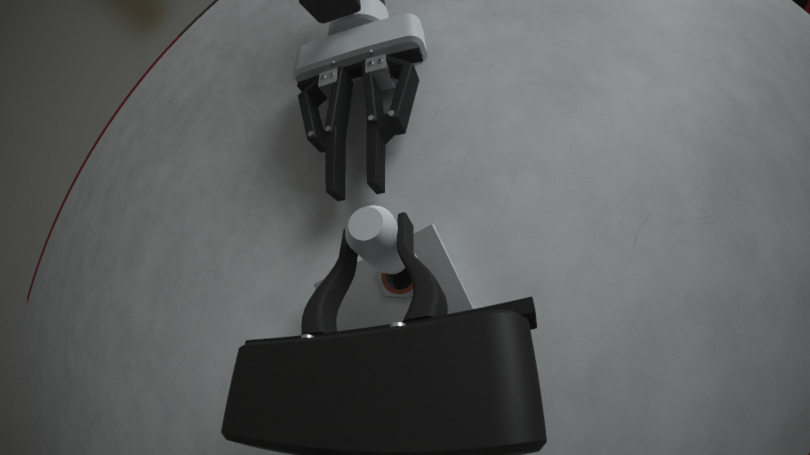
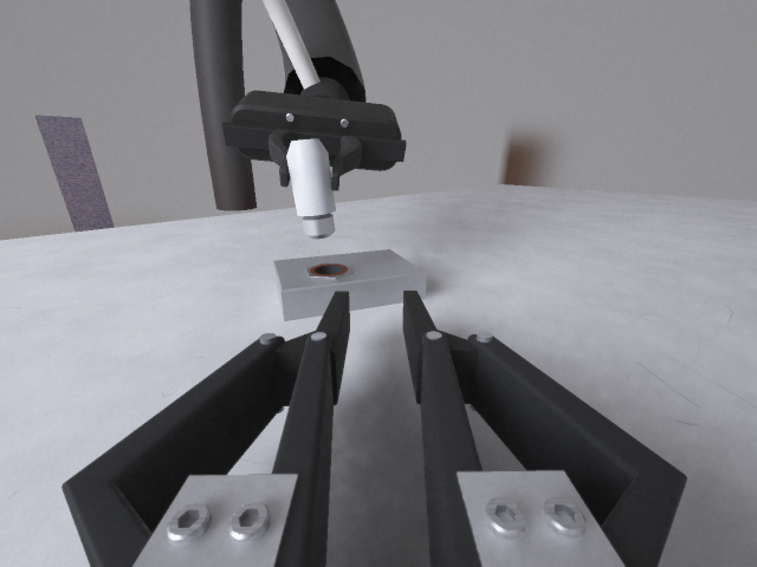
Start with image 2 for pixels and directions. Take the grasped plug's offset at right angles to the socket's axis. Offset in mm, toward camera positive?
3.1 mm
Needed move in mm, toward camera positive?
-3.1 mm
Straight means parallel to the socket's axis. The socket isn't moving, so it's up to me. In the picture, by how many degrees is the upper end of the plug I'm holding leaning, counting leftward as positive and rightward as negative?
6°
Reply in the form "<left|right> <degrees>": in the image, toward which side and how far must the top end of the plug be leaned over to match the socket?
right 6
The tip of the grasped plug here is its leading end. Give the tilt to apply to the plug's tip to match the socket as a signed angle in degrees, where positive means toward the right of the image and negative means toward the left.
-6°
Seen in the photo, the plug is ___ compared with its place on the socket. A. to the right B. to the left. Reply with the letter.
B
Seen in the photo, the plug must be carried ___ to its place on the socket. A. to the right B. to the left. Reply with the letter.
A
